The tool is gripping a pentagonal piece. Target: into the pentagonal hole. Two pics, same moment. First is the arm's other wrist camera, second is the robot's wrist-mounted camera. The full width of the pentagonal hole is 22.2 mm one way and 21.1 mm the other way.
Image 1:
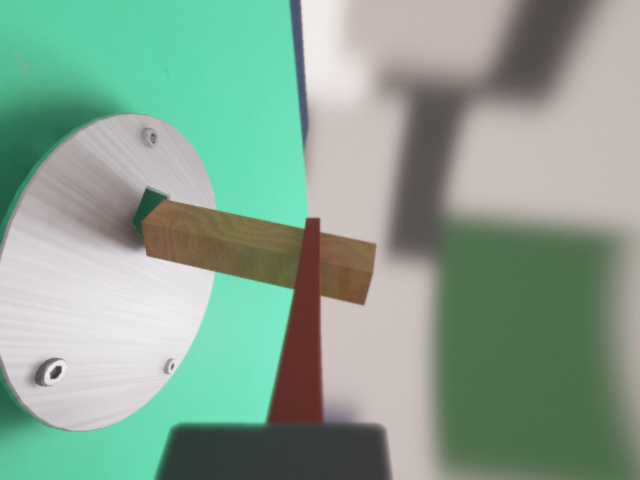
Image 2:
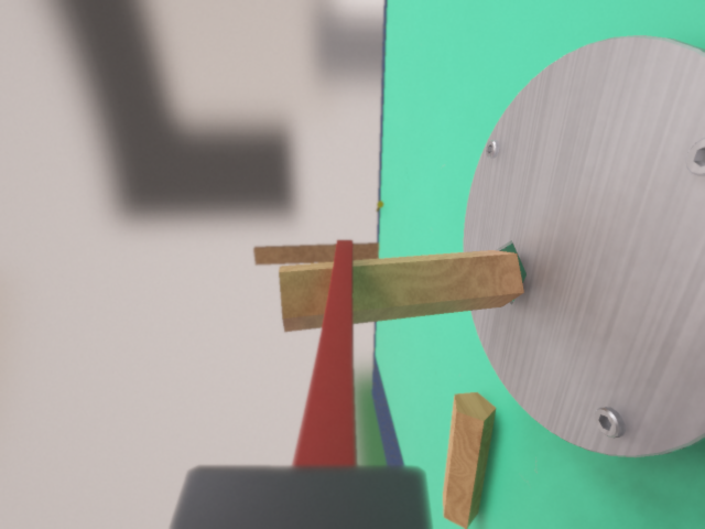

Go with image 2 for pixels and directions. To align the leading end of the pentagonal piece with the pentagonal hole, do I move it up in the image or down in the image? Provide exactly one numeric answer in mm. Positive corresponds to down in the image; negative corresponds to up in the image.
-1.7

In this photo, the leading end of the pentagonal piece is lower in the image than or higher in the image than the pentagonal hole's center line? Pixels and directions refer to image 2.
lower

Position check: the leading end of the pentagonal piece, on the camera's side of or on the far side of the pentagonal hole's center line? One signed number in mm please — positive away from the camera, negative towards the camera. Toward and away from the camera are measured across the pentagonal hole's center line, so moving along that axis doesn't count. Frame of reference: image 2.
-4.5

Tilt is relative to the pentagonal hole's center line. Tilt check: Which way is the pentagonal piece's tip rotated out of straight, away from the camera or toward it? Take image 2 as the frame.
The tip is rotated 6° away from the camera.

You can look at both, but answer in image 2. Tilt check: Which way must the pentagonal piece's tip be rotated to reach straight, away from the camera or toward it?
The tip must be rotated 6° toward the camera.

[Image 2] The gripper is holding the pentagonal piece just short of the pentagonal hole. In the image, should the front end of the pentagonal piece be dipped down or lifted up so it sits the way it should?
down

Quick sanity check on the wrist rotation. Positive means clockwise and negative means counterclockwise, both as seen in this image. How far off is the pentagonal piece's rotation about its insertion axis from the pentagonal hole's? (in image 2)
24°
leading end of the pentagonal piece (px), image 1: (161, 229)
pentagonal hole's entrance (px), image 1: (155, 216)
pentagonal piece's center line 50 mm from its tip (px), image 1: (289, 257)
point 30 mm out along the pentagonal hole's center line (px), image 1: (231, 225)
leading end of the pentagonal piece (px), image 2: (503, 276)
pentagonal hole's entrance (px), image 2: (505, 272)
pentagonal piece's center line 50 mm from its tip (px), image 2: (371, 289)
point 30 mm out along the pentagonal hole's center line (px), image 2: (429, 275)
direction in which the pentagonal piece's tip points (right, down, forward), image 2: [0.98, -0.08, 0.20]
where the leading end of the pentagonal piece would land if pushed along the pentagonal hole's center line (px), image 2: (513, 276)
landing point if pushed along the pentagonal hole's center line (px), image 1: (151, 228)
